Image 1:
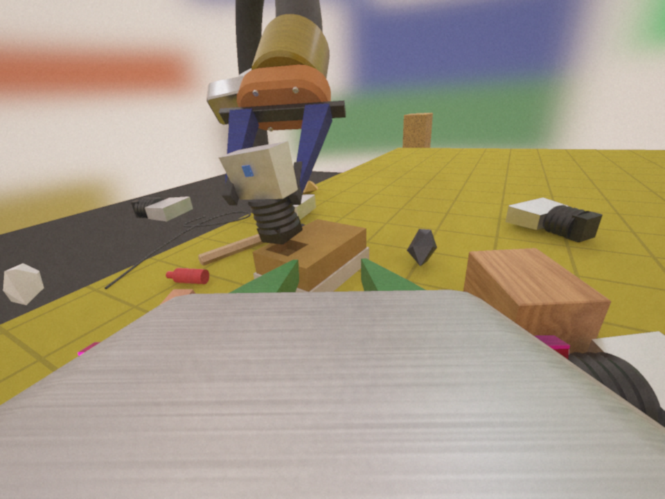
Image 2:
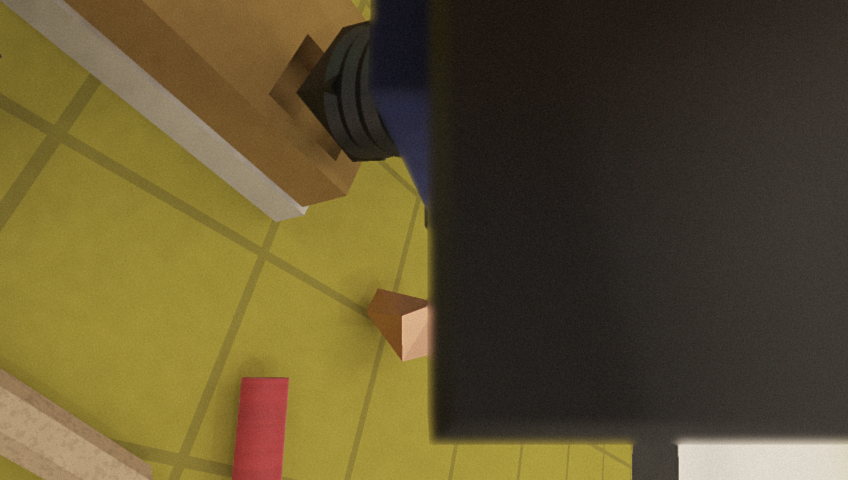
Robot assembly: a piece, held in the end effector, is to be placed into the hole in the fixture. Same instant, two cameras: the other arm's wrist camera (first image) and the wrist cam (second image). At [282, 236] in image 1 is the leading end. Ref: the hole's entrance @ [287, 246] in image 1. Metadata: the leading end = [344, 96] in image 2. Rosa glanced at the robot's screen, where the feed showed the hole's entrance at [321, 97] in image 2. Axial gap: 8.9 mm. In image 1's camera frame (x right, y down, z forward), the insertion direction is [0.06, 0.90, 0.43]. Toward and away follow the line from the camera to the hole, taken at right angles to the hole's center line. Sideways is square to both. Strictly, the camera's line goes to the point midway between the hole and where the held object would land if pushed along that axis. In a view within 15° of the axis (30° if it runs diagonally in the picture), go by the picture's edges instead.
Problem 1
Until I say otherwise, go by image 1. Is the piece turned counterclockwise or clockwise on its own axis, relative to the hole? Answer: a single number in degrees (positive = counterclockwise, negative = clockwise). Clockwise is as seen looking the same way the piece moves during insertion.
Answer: -0.1
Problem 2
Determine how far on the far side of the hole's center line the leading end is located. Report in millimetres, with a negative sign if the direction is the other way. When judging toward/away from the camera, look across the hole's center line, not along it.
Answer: 0.7
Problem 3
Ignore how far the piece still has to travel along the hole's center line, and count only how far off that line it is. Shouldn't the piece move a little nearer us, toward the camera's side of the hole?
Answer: Yes
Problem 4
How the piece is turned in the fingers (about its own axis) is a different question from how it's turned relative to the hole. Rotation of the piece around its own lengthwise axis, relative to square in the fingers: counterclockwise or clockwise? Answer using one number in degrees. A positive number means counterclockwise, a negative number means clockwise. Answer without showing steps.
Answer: -25.5
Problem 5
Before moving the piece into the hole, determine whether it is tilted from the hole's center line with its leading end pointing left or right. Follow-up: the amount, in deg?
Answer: 10.9° right
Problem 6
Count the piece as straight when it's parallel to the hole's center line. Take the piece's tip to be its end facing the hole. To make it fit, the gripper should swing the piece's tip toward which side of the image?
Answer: Left
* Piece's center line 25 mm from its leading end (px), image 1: [272, 207]
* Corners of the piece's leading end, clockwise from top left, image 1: [262, 242], [282, 229], [302, 230], [283, 244]
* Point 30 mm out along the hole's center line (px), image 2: [406, 60]
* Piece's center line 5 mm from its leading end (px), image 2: [358, 94]
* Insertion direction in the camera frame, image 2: [-0.79, 0.13, 0.61]
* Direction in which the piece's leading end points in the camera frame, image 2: [-0.81, -0.06, 0.59]
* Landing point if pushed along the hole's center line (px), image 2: [321, 106]
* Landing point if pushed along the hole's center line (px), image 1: [284, 246]
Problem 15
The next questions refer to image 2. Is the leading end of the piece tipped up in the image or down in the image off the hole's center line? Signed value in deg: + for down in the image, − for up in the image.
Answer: -10.2
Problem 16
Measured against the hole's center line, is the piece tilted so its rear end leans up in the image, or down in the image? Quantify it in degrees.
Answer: 10.2° down
